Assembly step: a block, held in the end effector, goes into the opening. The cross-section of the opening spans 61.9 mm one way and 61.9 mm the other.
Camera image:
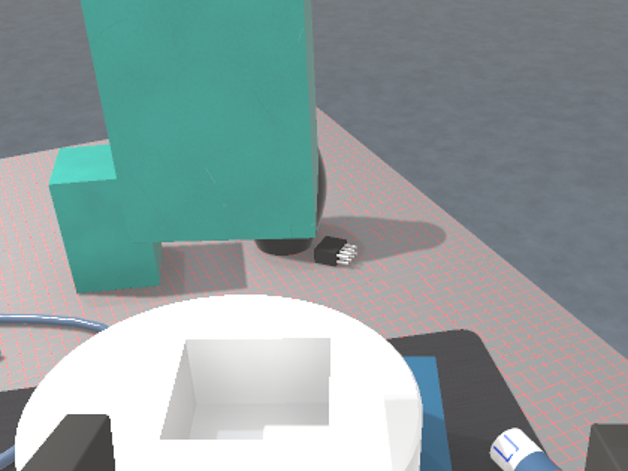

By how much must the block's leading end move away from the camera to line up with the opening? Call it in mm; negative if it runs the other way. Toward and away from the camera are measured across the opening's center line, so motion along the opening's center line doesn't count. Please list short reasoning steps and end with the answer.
Lower end at (232, 200), opening at (251, 385)
Gap along the axis ≈ 78.2 mm
Pushed straight in, it lands at (252, 379)
Its miss has a component of 5.5 px farther from the camera
Scale that way ≈ 1.59 px/mm
Offset = 5.5 / 1.59 = 3.5 mm
Answer: -3.5
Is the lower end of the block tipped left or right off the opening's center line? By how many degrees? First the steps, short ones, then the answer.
Lower end at (232, 200)
50 mm back along its center line: (214, 47)
If it were straight, that would be at (215, 48)
The difference has a component of 0.6 px left
At about 3.35 px/mm, that's 0.6 / 3.35 = 0.2 mm
Its tail end leans asin(0.2 / 50) = 0° that way
Answer: 0°
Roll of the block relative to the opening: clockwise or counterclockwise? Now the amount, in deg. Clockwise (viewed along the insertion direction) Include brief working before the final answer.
Across its lower end, its midline runs from (147, 203) to (317, 198)
Matched to the opening, that would run from (147, 202) to (317, 198)
So it's rolled about 1° counterclockwise
Answer: 1° counterclockwise
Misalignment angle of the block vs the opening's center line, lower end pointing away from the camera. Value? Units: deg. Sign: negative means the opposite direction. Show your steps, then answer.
If it were straight, the block would be seen about 64° from end-on
It's seen about 65° from end-on
Its tail end leans 65 - 64 = 1° farther from the camera, so its lower end points closer to the camera
Answer: -1
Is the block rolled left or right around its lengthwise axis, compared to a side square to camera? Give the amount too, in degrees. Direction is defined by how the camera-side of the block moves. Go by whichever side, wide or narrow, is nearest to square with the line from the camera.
9° left
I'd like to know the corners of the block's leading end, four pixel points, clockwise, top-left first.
(162, 168), (318, 164), (315, 238), (130, 243)
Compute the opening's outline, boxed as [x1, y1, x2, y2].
[158, 337, 330, 440]
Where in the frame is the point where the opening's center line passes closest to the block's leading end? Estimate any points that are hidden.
(231, 205)
